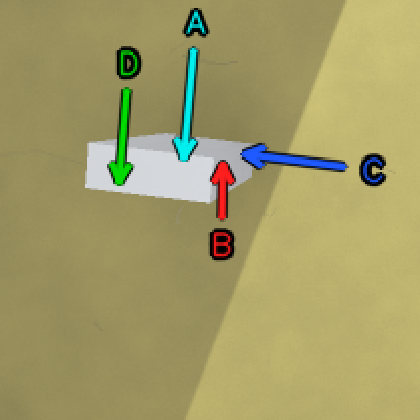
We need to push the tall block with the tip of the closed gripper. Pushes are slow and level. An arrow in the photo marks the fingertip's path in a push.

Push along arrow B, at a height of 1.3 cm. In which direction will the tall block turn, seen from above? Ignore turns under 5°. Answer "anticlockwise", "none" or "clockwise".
anticlockwise

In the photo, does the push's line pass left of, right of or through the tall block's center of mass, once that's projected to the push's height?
Right of it

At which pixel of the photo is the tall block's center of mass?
[183, 162]

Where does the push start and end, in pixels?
From [222, 216] to [223, 164]
